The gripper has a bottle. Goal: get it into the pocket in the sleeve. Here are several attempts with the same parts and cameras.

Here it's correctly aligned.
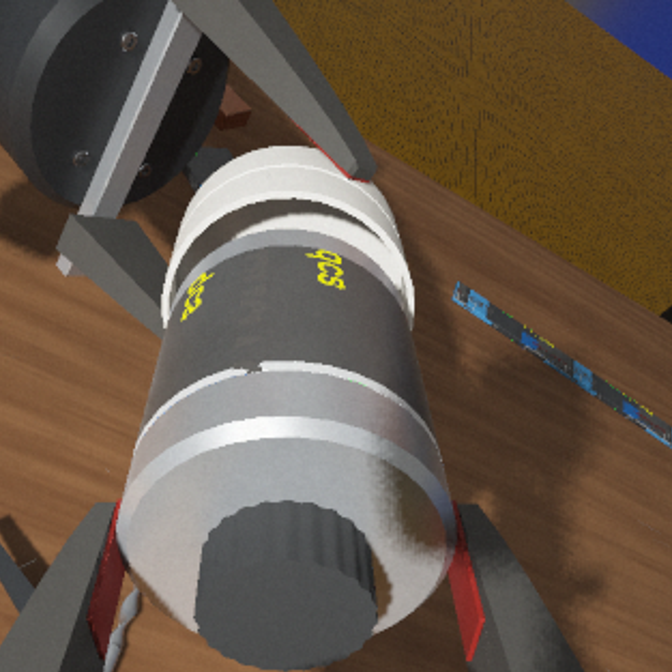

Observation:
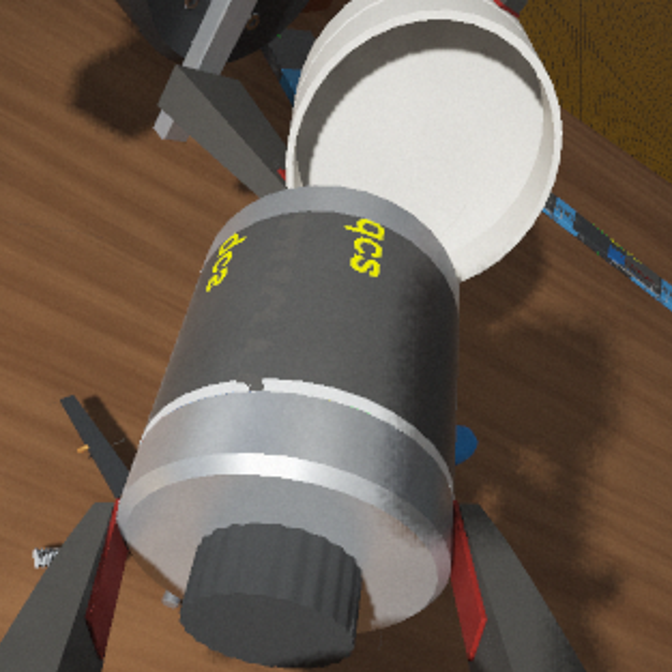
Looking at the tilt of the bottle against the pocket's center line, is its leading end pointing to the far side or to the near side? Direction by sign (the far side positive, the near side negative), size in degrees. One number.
-7
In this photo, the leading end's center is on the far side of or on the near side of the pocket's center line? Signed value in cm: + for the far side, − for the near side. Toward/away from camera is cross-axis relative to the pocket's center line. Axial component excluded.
1.32
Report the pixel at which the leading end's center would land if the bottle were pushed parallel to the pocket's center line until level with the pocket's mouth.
[332, 235]
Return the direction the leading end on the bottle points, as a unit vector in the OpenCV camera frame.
[0.16, -0.83, 0.54]

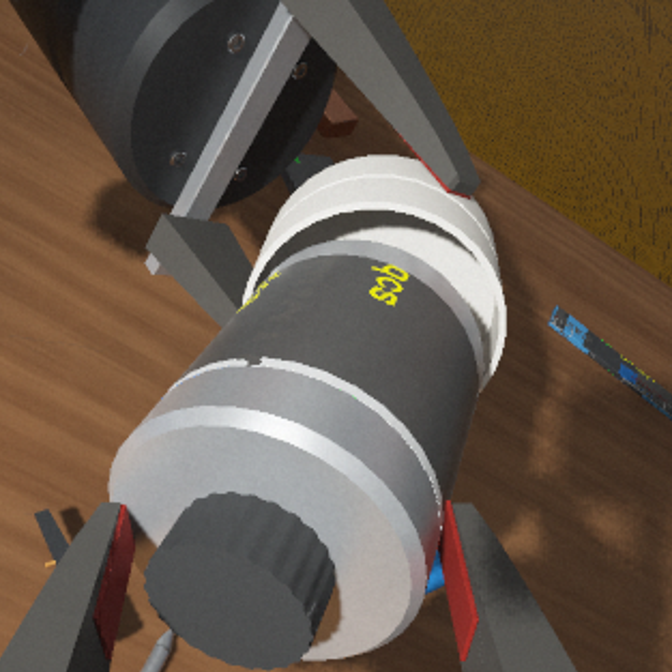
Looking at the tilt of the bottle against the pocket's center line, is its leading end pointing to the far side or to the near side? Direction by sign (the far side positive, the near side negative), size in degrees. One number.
0
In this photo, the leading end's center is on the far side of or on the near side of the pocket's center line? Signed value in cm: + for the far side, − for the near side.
0.26
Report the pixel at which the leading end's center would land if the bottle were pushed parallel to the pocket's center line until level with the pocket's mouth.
[362, 346]
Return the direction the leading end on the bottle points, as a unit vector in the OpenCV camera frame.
[0.33, -0.64, 0.69]

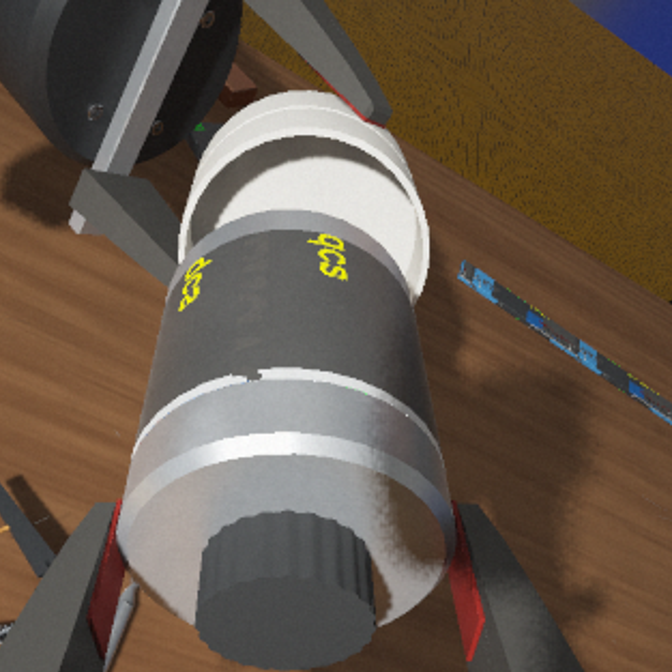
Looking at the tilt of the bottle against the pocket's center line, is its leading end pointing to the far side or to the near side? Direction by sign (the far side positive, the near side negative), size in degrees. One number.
-5
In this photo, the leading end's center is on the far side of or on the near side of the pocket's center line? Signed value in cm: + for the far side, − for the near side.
0.41
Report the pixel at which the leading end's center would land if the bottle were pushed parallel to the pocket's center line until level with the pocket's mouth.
[289, 281]
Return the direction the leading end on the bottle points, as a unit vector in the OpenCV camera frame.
[0.01, -0.76, 0.65]

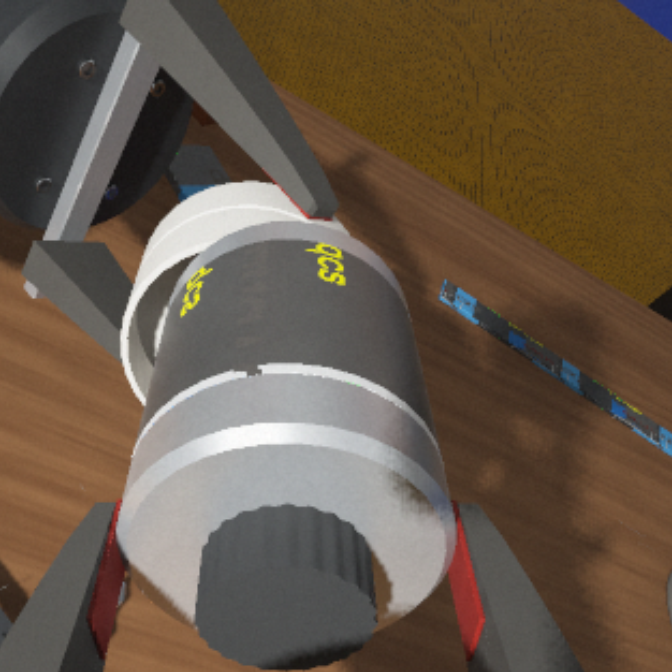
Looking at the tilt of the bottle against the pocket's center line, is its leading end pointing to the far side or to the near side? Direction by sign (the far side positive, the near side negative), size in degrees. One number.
0
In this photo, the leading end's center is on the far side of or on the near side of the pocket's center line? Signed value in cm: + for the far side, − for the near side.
-0.89
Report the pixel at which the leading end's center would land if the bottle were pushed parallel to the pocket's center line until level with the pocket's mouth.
[288, 331]
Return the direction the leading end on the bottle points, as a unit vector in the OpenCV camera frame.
[0.00, -0.73, 0.69]

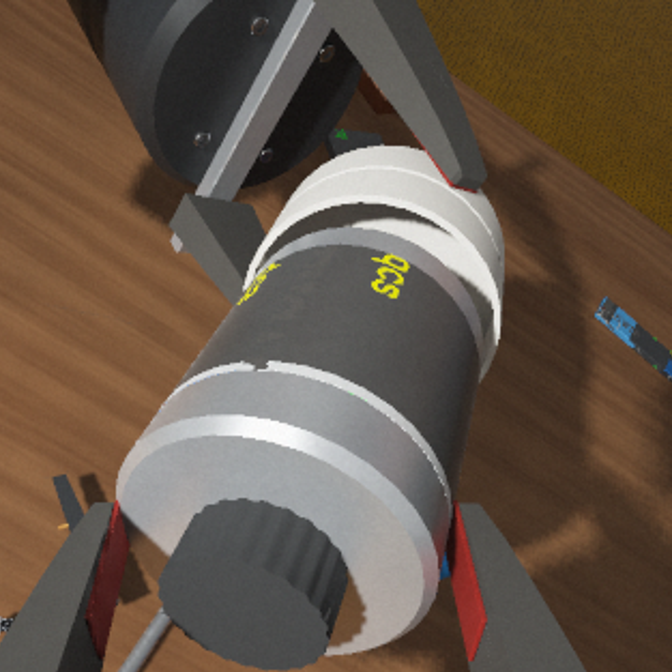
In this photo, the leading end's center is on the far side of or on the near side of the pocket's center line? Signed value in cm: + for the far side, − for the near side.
-0.03
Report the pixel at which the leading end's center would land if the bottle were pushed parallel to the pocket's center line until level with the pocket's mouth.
[365, 326]
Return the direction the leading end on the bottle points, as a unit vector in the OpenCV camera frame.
[0.30, -0.69, 0.66]

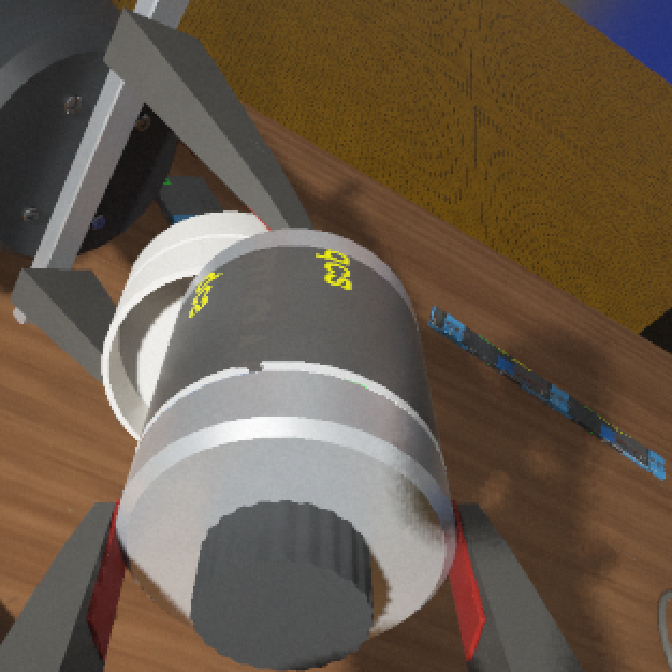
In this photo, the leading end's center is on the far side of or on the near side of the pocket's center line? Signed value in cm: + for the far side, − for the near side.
-1.35
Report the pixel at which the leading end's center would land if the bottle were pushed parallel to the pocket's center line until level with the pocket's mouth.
[296, 342]
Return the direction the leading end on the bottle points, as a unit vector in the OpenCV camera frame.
[0.04, -0.70, 0.71]

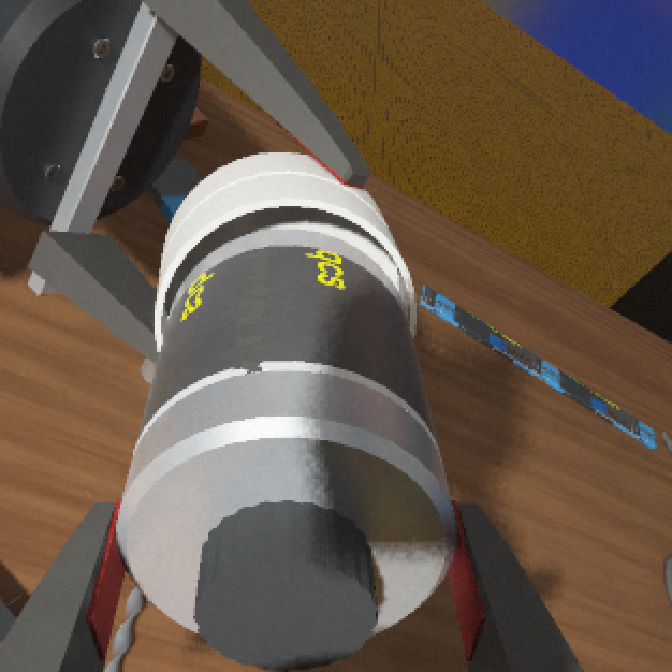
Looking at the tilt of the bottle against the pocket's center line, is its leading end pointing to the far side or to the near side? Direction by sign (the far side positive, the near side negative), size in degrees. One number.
0
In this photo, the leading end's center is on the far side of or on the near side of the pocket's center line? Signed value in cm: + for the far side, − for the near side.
0.13
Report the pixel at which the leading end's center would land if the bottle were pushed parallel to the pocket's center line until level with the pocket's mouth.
[287, 338]
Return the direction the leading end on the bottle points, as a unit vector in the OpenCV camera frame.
[0.00, -0.70, 0.71]
